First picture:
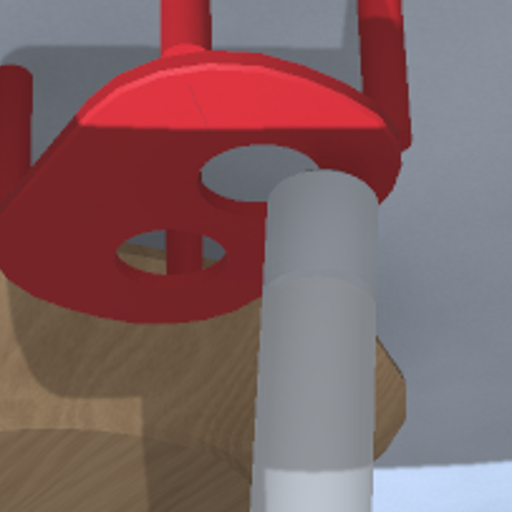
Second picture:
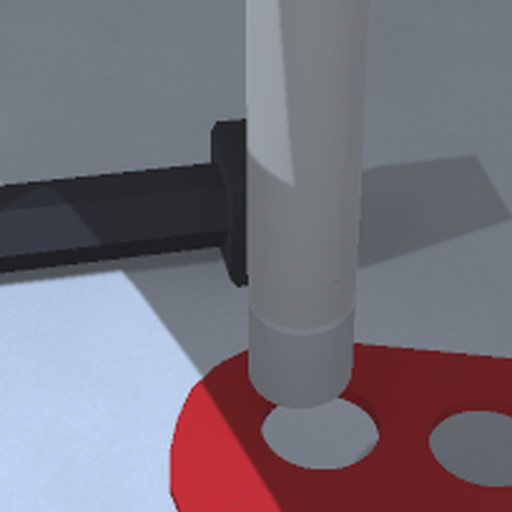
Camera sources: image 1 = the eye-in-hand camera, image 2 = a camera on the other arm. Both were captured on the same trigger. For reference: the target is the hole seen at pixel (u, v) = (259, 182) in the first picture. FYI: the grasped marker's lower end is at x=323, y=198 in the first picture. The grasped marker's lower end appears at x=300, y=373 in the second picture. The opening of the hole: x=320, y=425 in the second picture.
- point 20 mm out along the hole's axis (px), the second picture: x=330, y=289
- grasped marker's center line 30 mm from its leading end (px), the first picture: x=313, y=442
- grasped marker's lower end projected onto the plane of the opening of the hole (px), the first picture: x=322, y=185
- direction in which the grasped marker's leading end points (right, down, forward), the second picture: [-0.04, 0.80, 0.60]
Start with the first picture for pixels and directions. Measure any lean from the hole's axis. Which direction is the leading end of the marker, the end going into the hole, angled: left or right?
right
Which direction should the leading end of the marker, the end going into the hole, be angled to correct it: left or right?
left
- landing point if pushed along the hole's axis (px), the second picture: x=299, y=384
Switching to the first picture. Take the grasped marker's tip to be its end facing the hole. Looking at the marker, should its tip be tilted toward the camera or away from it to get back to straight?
toward
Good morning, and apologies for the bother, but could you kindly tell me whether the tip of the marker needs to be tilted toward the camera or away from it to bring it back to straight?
Toward
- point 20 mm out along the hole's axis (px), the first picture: x=265, y=347
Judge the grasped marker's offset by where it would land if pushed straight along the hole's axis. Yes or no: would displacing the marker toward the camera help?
Yes
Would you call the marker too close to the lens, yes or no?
No
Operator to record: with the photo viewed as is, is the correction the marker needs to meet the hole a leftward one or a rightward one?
Leftward
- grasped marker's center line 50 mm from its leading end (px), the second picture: x=307, y=33
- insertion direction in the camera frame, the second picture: [-0.07, 0.86, 0.51]
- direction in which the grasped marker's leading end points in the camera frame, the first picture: [0.05, -0.93, 0.36]
